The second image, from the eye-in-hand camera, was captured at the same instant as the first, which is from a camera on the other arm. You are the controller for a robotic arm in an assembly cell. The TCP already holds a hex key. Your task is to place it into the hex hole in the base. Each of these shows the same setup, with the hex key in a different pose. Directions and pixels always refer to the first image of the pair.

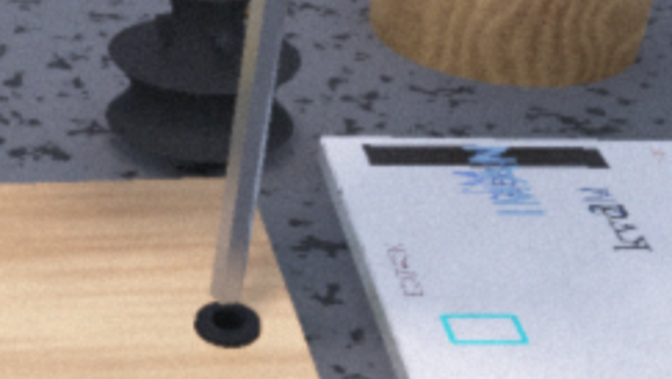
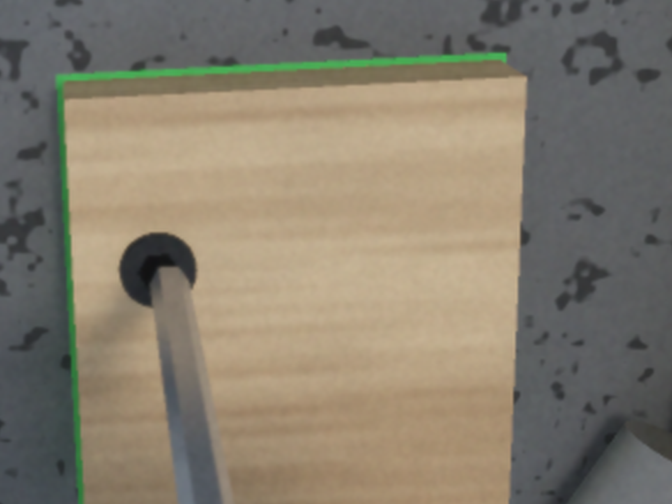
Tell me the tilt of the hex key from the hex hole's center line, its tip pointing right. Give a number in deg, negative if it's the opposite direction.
-1
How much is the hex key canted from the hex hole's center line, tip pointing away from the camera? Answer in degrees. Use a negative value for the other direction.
-1
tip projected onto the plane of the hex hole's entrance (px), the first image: [221, 321]

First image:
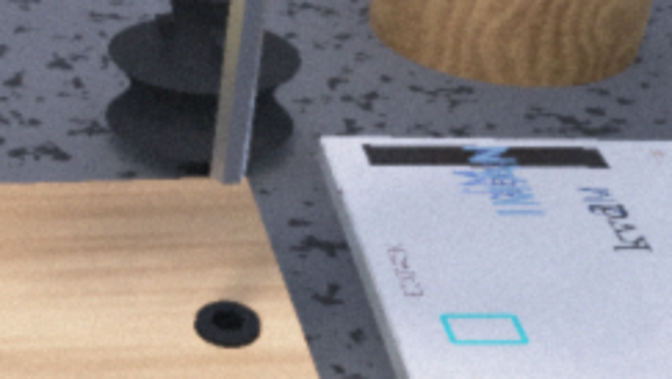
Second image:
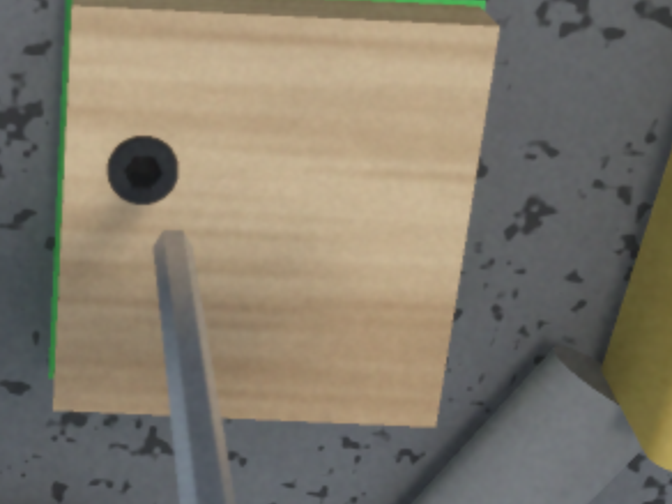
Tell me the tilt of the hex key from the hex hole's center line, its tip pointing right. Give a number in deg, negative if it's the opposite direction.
0
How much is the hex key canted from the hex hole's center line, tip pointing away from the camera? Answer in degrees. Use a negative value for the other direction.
0
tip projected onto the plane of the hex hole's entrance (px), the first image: [209, 319]
